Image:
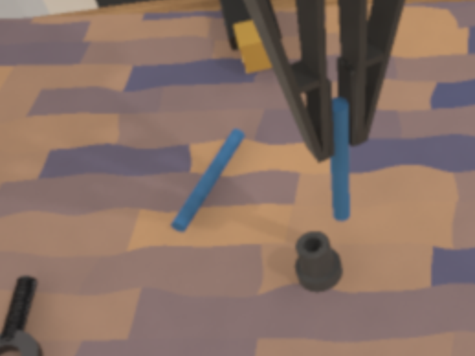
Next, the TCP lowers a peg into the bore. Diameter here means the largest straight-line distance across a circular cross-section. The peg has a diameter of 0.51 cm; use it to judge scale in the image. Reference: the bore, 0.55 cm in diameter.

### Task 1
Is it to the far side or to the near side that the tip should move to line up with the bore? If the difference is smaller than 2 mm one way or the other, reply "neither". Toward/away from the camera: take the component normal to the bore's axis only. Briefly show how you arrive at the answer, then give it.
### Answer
Tip at (341, 214), bore at (312, 243)
Gap along the axis ≈ 6.1 mm
Pushed straight in, it lands at (344, 227)
Its miss has a component of 8.3 px to the far side
Scale that way ≈ 2.62 px/mm
Offset = 8.3 / 2.62 = 3.2 mm
Answer: Near side
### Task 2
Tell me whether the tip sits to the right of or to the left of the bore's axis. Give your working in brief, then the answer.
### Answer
Tip at (341, 214), bore at (312, 243)
Gap along the axis ≈ 6.1 mm
Pushed straight in, it lands at (344, 227)
Its miss has a component of 34.7 px right
Scale that way ≈ 3.39 px/mm
Offset = 34.7 / 3.39 = 10.2 mm
Answer: Right
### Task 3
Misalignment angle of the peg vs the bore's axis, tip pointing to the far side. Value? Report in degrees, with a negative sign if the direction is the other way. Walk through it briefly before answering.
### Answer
Tip at (341, 214)
30 mm back along its center line: (339, 146)
If it were straight, that would be at (326, 142)
The difference has a component of 6.1 px to the near side
At about 2.67 px/mm, that's 6.1 / 2.67 = 2.3 mm
Its top leans asin(2.3 / 30) = 4° that way, so its tip points to the far side
Answer: 4
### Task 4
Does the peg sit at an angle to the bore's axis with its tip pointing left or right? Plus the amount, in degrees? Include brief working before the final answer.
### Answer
Tip at (341, 214)
30 mm back along its center line: (339, 146)
If it were straight, that would be at (326, 142)
The difference has a component of 11.0 px right
At about 3.84 px/mm, that's 11.0 / 3.84 = 2.9 mm
Its top leans asin(2.9 / 30) = 6° that way, so its tip points left
Answer: Left, 6°
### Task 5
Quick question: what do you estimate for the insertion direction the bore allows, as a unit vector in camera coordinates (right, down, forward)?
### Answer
[0.05, 0.67, 0.74]
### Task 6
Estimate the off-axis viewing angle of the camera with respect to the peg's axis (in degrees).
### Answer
36°
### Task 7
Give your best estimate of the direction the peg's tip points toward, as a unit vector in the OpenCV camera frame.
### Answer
[-0.06, 0.64, 0.77]
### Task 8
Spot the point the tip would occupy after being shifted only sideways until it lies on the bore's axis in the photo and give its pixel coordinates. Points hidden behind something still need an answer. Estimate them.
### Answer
(308, 230)
